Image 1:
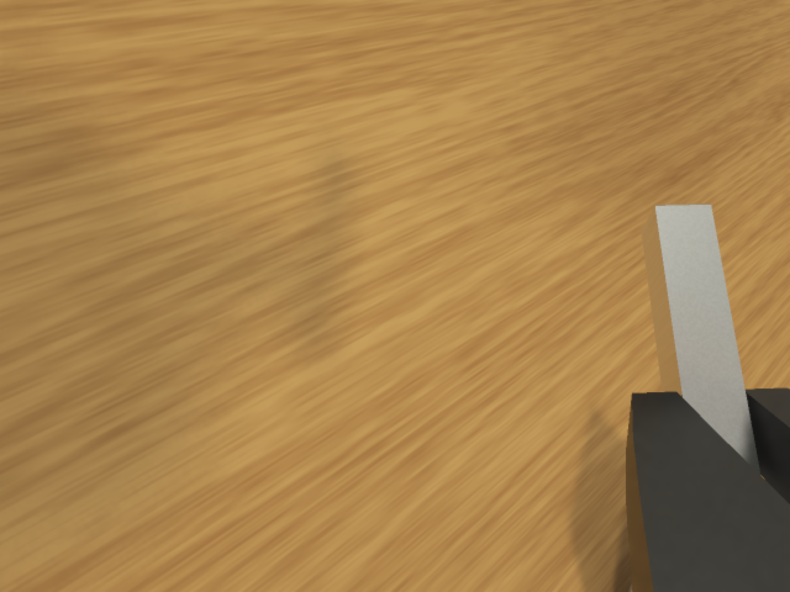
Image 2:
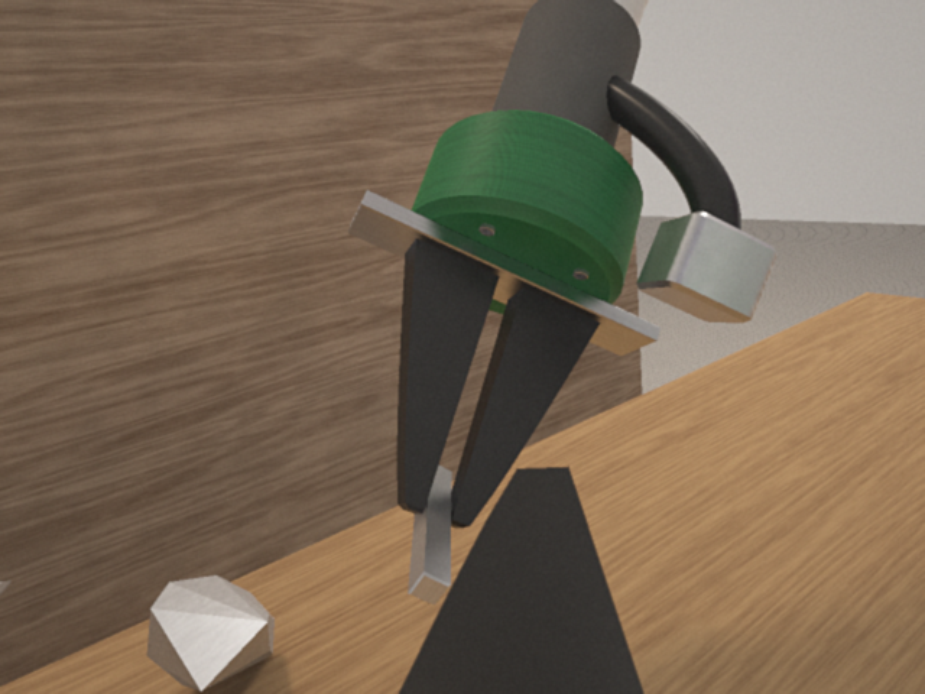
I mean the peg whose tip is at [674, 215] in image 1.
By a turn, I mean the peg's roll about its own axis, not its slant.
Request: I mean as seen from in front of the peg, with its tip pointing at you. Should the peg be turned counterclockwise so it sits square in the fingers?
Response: Yes
